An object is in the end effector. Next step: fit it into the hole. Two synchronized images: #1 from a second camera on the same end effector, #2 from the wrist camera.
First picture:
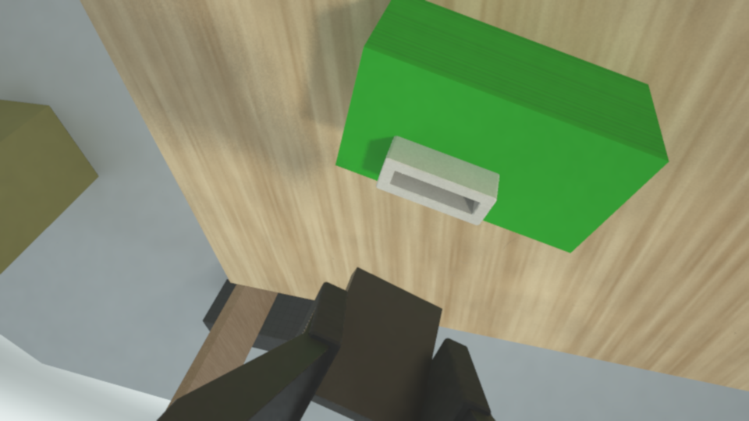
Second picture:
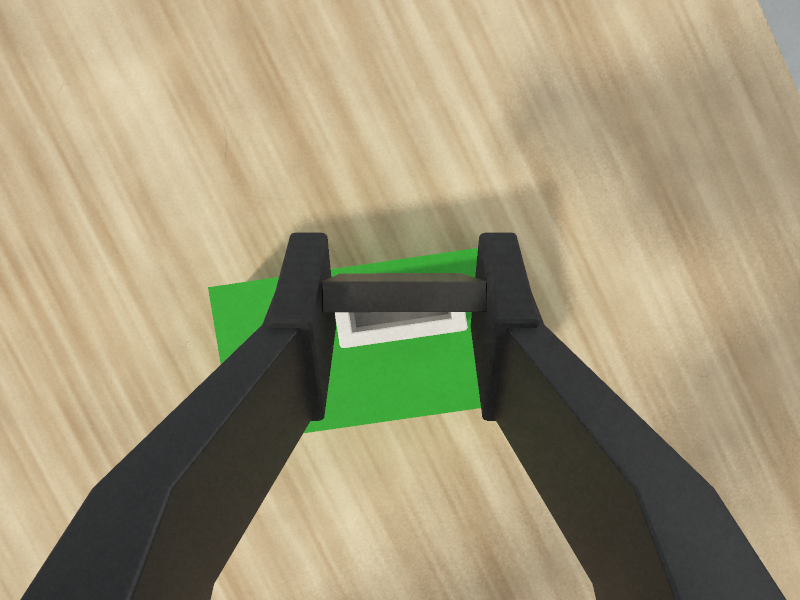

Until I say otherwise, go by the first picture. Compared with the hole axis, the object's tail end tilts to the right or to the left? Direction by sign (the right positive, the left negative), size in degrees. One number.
-1

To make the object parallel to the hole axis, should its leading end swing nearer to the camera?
Yes

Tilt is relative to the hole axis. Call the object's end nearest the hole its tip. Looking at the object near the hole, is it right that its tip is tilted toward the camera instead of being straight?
No
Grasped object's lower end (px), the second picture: (400, 284)
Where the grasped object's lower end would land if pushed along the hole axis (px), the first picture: (419, 209)
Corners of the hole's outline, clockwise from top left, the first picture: (394, 171), (480, 203), (471, 215), (389, 184)
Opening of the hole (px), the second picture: (400, 314)

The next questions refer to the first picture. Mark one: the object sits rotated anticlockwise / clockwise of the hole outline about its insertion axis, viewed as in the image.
clockwise

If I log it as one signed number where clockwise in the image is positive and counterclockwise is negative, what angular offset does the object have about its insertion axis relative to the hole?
8°
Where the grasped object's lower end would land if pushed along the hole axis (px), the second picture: (401, 280)

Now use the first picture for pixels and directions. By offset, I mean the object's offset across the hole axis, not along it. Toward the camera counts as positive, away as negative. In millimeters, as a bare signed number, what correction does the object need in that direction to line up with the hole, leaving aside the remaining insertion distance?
9.5

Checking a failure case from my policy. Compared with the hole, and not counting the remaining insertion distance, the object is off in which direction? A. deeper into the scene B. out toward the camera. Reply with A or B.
A

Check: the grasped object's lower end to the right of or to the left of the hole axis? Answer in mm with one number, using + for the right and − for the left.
-3.4

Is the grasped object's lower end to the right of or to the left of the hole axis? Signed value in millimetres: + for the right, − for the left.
-3.4
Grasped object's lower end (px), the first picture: (396, 291)
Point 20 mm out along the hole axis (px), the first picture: (422, 239)
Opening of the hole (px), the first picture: (433, 193)
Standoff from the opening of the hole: 34.3 mm
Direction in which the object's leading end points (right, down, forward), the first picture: [0.28, -0.69, 0.67]
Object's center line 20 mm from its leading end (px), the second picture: (402, 290)
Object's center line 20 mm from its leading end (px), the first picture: (378, 351)
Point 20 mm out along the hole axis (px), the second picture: (399, 321)
